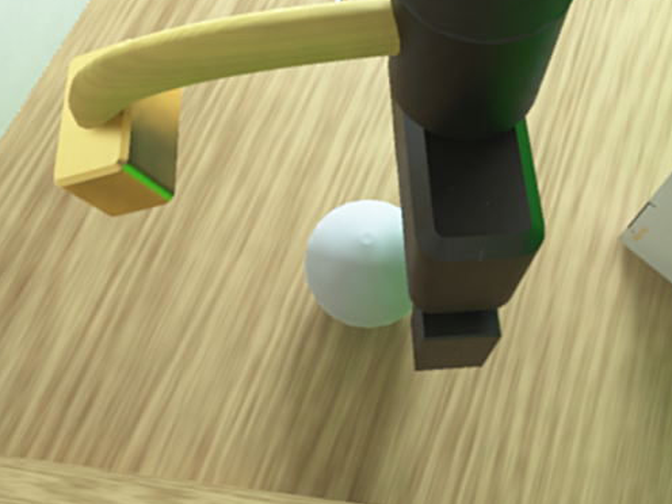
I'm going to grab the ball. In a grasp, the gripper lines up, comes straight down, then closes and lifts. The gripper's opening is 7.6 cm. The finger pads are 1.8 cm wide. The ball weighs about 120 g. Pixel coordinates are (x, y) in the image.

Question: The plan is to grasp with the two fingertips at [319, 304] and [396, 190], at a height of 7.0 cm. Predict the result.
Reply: It slips out as the fingers close.
